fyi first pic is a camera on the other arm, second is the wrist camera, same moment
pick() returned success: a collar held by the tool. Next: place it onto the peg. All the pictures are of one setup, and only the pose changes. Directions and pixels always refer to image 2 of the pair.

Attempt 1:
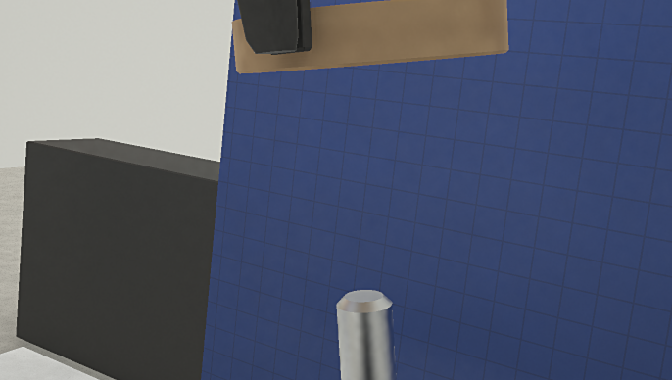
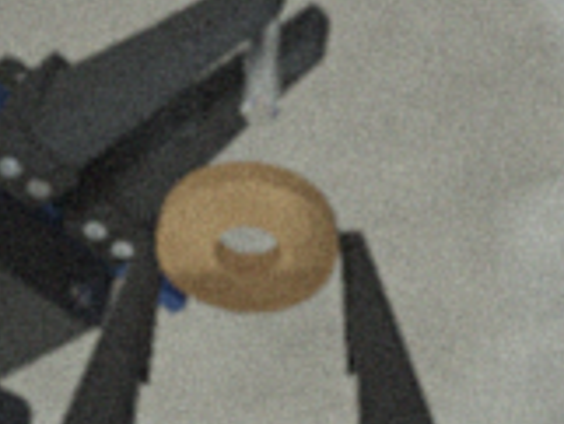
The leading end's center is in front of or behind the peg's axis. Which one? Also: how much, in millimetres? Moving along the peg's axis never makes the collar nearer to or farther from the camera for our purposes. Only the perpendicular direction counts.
behind, 3.9 mm
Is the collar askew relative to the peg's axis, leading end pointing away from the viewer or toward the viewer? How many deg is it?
toward, 1°
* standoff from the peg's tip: 26.2 mm

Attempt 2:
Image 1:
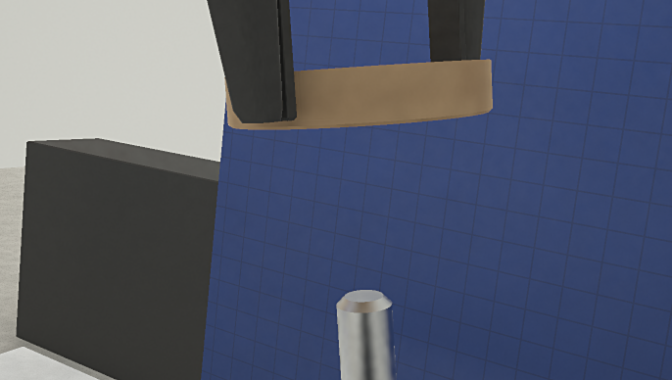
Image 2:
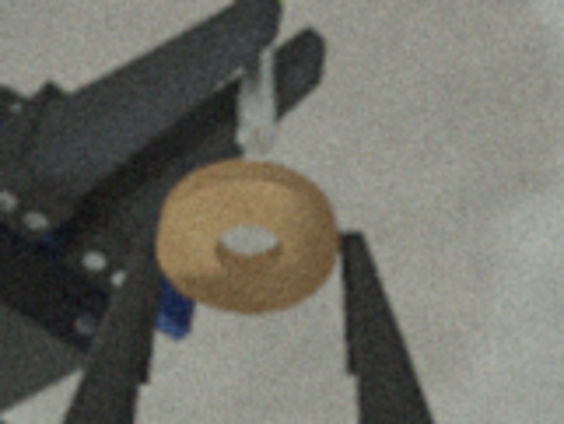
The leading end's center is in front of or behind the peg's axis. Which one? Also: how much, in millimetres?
behind, 1.8 mm
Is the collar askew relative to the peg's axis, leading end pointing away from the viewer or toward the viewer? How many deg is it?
0°
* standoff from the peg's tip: 20.4 mm

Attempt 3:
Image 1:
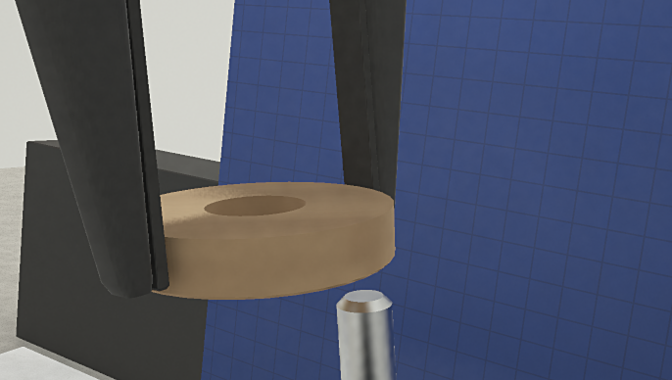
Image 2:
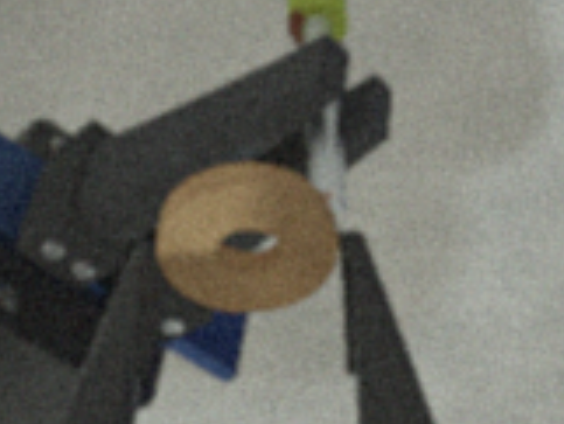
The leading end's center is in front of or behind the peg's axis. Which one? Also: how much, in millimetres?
in front, 2.3 mm
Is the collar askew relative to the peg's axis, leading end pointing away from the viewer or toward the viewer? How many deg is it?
toward, 2°
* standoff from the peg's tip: 7.2 mm
